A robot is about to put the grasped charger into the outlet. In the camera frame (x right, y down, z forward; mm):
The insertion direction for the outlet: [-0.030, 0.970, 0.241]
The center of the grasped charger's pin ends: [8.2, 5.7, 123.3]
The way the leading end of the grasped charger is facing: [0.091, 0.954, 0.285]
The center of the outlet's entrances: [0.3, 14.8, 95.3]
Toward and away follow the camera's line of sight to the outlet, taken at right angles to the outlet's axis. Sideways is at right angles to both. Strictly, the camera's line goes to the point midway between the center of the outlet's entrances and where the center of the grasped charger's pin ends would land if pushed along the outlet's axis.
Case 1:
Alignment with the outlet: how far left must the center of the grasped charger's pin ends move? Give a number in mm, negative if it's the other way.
6.3
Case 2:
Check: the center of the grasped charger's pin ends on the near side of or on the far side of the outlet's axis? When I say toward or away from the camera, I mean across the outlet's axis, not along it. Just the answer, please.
Far side
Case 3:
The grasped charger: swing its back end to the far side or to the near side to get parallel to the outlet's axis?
Far side
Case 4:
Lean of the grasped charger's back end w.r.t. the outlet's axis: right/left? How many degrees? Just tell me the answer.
Left, 7 degrees
